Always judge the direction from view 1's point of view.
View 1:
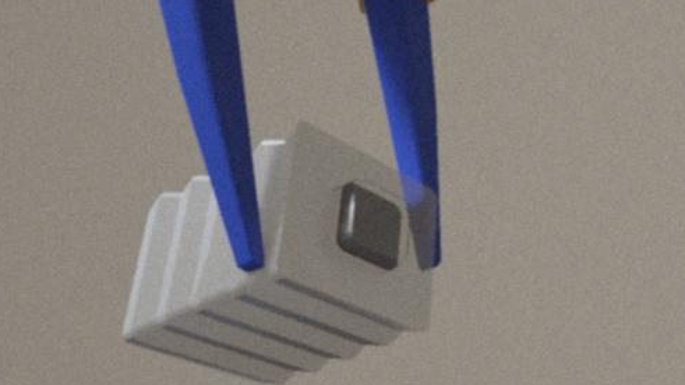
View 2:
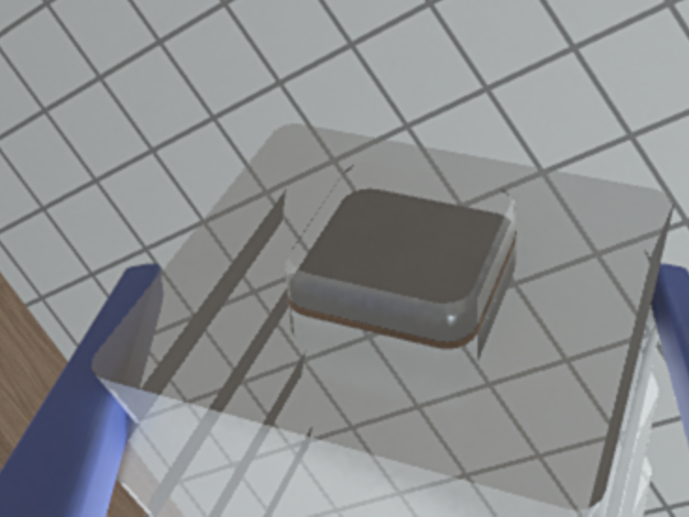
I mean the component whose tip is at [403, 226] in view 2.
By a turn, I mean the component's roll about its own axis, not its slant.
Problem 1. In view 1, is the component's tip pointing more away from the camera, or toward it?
Toward
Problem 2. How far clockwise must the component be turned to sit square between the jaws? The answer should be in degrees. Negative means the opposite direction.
-20
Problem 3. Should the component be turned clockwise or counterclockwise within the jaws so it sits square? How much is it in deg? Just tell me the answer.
Counterclockwise, 20°
